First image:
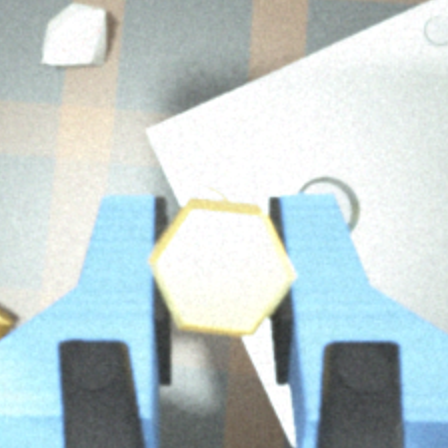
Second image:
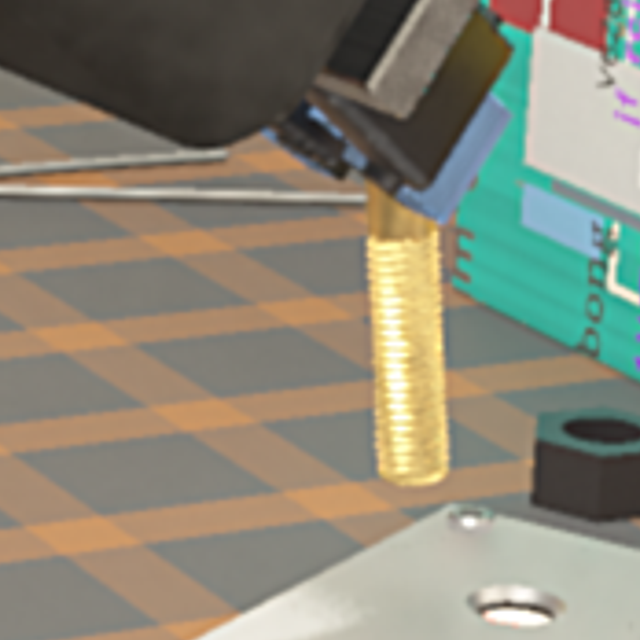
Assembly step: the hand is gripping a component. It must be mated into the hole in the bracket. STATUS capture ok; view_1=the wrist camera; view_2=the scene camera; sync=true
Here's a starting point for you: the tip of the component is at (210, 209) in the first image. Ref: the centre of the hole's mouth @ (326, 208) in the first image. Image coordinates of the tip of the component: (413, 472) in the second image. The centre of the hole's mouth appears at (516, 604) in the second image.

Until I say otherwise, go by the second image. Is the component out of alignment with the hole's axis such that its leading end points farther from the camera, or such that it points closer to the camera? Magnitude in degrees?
Farther, 5 deg
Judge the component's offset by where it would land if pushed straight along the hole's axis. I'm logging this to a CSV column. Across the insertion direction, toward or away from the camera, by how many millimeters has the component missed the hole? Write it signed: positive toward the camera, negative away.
-15
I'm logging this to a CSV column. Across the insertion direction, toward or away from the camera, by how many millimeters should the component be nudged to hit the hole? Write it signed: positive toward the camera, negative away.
15
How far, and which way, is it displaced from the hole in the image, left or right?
13 mm left
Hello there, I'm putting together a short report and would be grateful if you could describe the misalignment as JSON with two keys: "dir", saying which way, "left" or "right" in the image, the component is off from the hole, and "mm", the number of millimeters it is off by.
{"dir": "left", "mm": 13}
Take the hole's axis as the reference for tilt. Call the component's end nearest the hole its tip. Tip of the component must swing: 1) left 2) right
1
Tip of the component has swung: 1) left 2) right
2
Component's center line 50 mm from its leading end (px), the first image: (219, 259)
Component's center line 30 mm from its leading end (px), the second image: (402, 224)
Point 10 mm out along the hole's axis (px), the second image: (522, 519)
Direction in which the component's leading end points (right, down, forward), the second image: [0.06, 0.92, 0.38]
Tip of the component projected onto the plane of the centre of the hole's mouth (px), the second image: (408, 550)
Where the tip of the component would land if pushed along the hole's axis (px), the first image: (209, 211)
